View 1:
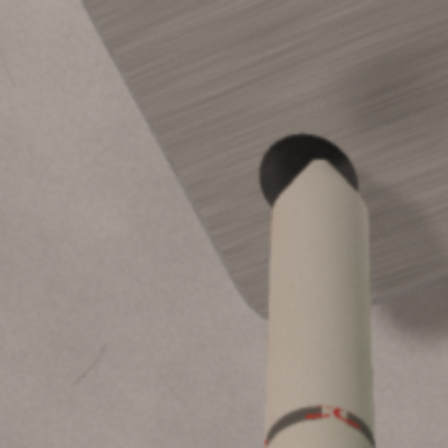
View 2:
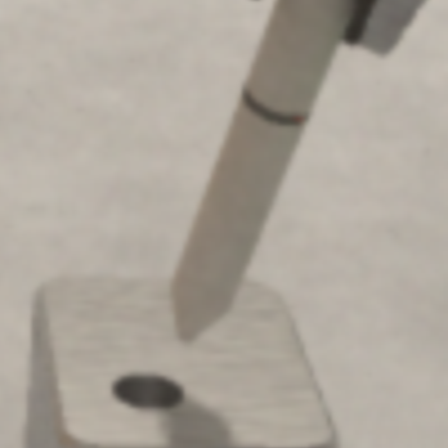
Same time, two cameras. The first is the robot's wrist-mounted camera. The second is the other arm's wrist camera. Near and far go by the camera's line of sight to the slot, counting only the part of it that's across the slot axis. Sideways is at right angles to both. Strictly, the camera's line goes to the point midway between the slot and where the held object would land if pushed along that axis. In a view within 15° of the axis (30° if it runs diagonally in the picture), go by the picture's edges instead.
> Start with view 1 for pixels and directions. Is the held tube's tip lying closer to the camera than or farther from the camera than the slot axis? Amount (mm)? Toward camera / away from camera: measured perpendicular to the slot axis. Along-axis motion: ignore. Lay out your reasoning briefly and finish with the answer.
View 1: leading end at (319, 169), slot at (308, 181)
View 2: leading end at (184, 337), slot at (148, 391)
Let g be the gap along the axis, d the offset away from view 1's camera, and s the offset to the right in view 1
s ≈ 0.4 mm
In view 1 it looks -1.6 mm out along the axis: 0.5 g + 0.87 d = -1.6
In view 2 it looks 8.3 mm out along the axis: 0.86 g - 0.36 d - 0.35 s = 8.3
Solving: g = 7.3 mm, d = -6.0 mm
Final answer: closer, 6.0 mm
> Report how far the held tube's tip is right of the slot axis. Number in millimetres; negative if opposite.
+0.4
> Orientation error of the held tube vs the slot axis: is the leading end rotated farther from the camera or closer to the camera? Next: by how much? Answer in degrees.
0 degrees
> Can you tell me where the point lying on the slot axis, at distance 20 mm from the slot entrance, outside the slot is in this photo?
(256, 272)
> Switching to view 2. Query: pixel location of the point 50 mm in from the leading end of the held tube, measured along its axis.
(296, 50)
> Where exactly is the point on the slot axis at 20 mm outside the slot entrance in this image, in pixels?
(160, 268)
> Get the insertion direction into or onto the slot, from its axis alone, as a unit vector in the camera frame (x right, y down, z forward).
[-0.11, 0.83, 0.54]
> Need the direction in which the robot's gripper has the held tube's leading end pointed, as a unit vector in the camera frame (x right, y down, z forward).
[-0.30, 0.67, 0.68]
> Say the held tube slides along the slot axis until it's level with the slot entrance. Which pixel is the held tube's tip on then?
(179, 381)
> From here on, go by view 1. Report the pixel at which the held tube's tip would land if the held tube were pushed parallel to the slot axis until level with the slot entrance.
(337, 138)
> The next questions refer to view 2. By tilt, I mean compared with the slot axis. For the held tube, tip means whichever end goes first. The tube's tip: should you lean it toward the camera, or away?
toward
